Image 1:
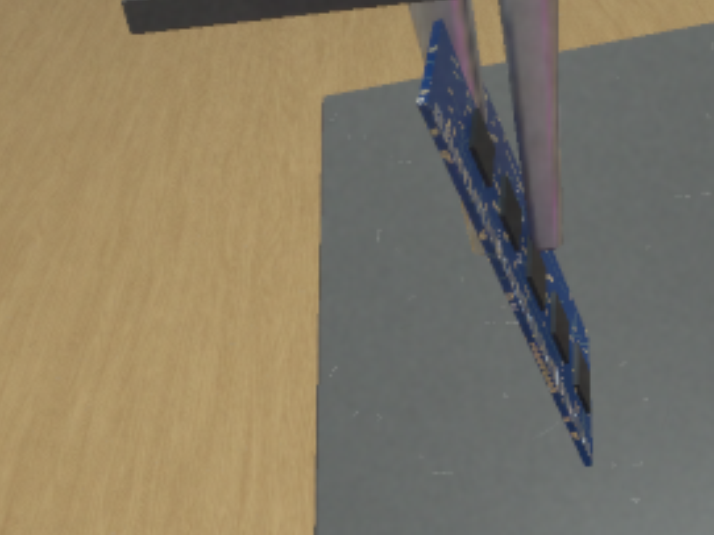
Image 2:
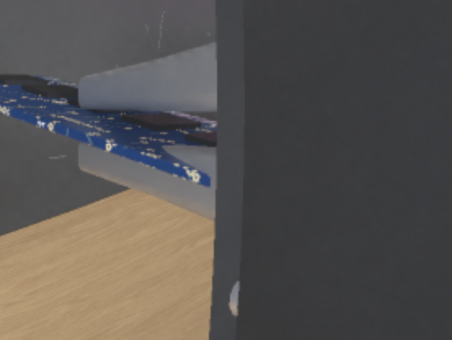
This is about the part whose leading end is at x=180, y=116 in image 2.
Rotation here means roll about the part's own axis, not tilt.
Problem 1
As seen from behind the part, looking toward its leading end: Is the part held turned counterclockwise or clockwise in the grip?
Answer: clockwise
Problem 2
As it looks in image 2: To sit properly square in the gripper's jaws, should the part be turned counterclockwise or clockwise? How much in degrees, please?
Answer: counterclockwise, 11°
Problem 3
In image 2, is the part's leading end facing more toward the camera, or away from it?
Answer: away
